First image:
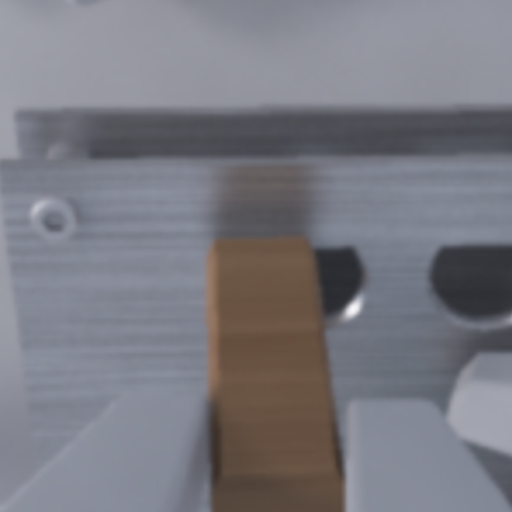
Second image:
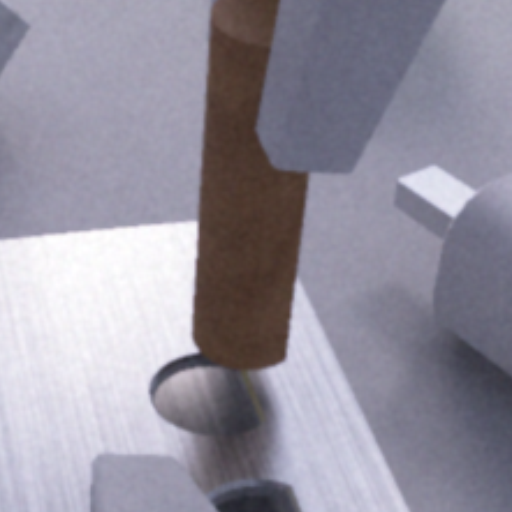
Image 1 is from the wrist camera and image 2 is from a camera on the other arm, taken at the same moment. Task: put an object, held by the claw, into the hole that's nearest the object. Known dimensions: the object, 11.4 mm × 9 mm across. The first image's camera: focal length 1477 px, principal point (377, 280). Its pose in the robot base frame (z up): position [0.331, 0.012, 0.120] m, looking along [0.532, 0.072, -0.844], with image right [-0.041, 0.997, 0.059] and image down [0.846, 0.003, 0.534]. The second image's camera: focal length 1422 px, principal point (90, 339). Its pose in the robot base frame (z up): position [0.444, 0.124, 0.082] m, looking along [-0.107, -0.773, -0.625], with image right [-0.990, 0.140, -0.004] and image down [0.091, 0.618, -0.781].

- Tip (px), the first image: (260, 265)
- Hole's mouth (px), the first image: (305, 281)
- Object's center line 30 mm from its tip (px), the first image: (275, 447)
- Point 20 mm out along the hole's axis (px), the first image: (309, 392)
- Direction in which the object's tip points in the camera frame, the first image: [-0.11, -0.54, 0.84]
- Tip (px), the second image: (244, 333)
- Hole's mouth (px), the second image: (213, 392)
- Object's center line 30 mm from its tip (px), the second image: (268, 86)
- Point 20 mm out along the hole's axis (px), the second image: (224, 233)
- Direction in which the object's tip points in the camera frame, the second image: [0.00, 0.75, 0.66]
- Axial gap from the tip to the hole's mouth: 0.4 cm
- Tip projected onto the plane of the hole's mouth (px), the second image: (242, 359)
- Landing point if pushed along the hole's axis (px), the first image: (261, 247)
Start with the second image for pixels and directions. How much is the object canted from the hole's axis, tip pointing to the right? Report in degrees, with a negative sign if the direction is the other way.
-1
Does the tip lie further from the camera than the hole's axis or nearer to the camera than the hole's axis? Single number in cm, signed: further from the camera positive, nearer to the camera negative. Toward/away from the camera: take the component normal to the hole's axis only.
0.6
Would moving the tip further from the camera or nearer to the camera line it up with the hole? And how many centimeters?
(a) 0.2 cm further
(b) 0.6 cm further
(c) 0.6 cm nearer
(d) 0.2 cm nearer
c
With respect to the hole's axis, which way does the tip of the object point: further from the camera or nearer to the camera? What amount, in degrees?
Further, 3 degrees
